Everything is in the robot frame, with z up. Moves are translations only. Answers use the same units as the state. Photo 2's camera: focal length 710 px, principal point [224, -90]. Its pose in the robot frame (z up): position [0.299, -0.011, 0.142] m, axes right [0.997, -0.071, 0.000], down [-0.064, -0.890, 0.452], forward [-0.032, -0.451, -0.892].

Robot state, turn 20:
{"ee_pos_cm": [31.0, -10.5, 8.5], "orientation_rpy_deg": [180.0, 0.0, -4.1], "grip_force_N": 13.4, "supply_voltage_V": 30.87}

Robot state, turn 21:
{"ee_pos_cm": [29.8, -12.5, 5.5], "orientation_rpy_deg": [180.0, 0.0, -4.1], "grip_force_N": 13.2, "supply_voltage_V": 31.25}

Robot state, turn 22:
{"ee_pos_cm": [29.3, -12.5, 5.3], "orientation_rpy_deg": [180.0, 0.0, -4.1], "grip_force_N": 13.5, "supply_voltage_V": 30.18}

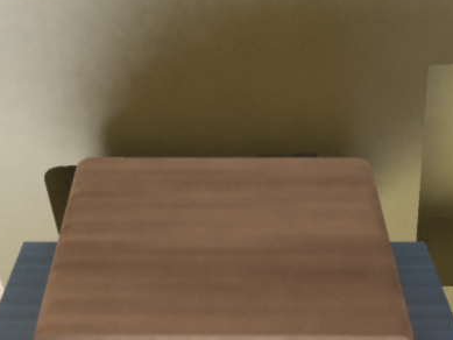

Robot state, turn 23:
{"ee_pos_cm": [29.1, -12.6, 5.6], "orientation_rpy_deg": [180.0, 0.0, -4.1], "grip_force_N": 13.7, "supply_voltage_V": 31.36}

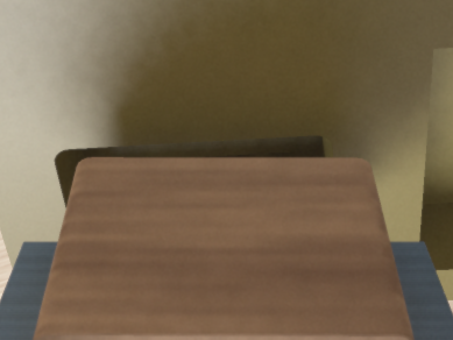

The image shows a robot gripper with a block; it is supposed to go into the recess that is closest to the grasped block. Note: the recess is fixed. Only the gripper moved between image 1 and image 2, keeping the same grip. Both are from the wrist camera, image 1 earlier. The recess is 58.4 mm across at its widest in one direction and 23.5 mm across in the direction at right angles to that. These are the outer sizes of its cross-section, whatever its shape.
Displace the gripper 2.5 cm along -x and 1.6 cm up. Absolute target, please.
[26.6, -12.6, 7.2]
